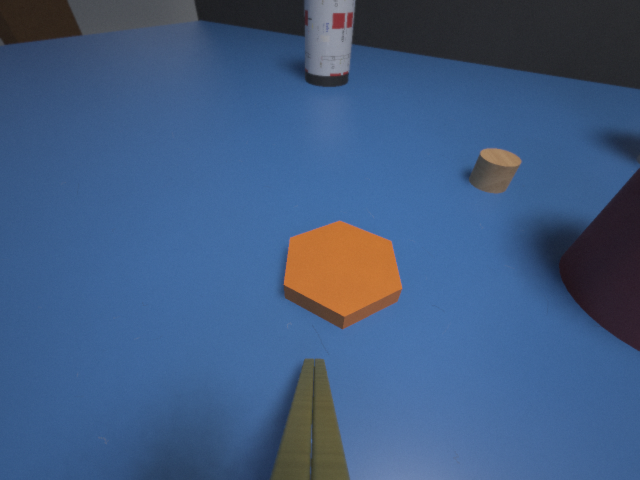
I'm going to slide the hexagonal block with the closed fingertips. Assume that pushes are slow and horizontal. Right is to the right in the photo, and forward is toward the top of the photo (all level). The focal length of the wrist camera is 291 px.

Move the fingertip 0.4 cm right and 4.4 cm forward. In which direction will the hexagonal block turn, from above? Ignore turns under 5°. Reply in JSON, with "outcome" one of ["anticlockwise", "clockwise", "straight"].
{"outcome": "clockwise"}

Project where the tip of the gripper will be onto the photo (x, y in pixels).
[322, 285]

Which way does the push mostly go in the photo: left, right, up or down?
up
